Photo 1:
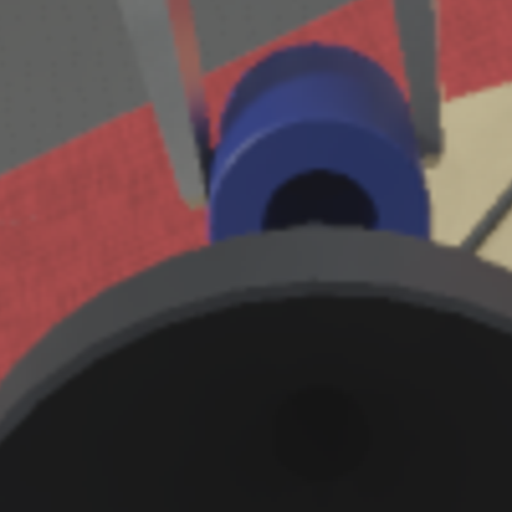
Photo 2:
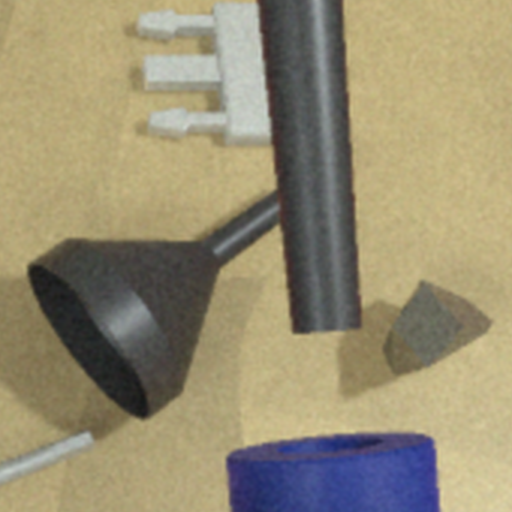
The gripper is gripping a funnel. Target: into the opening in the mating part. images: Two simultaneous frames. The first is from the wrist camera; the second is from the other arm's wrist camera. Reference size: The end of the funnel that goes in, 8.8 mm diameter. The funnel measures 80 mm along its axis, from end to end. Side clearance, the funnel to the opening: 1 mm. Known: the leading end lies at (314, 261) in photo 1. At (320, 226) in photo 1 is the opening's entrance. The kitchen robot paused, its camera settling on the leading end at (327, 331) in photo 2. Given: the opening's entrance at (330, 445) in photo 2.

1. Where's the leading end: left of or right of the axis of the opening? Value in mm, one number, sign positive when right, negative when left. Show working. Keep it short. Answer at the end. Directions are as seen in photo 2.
Leading end at (327, 331), opening at (330, 445)
Gap along the axis ≈ 11.4 mm
Pushed straight in, it lands at (336, 445)
Its miss has a component of 6.2 px right
Scale that way ≈ 10.02 px/mm
Offset = 6.2 / 10.02 = 0.6 mm
Answer: 0.6

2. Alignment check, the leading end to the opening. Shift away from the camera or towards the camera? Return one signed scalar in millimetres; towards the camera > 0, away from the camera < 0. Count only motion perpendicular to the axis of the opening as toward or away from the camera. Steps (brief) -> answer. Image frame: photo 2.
Photo 2: leading end at (327, 331), opening at (330, 445)
Photo 1: leading end at (314, 261), opening at (320, 226)
Let g be the gap along the axis, d the offset away from photo 2's camera, and s the offset to the right in photo 2
s ≈ 0.6 mm
In photo 2 it looks 11.3 mm out along the axis: 0.99 g + 0.11 d = 11.3
In photo 1 it looks 3.1 mm out along the axis: 0.28 g + 0.95 d + 0.15 s = 3.1
Solving: g = 11.4 mm, d = -0.2 mm
Answer: -0.2
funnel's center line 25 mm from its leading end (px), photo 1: (317, 356)
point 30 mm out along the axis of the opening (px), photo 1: (324, 330)
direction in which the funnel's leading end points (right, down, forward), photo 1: [-0.06, -0.29, 0.96]
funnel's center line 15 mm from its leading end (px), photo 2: (314, 179)
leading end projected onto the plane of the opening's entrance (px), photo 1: (313, 225)

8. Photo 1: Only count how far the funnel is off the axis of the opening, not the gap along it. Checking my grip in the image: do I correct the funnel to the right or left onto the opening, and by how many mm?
Right, 0.6 mm

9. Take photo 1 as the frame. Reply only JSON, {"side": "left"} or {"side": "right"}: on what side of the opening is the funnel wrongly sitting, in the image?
{"side": "left"}
